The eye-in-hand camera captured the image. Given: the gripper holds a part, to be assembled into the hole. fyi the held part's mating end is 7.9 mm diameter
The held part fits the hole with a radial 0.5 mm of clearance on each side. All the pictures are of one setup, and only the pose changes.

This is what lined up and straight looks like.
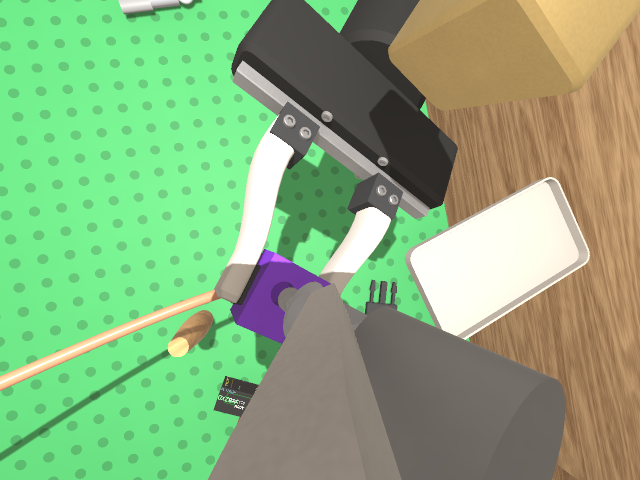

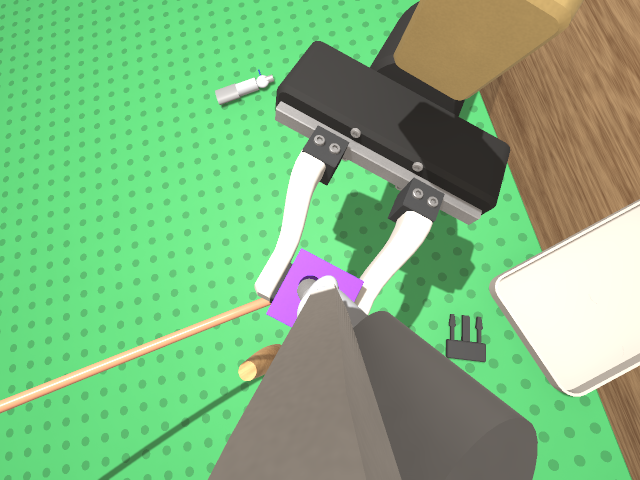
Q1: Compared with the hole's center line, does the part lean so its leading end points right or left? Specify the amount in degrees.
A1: Left, 8 degrees
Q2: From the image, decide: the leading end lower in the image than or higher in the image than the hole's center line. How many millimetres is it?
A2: Lower, 1 mm
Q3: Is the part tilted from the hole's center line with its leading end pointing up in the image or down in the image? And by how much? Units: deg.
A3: Up, 14 degrees
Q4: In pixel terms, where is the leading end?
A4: (308, 290)
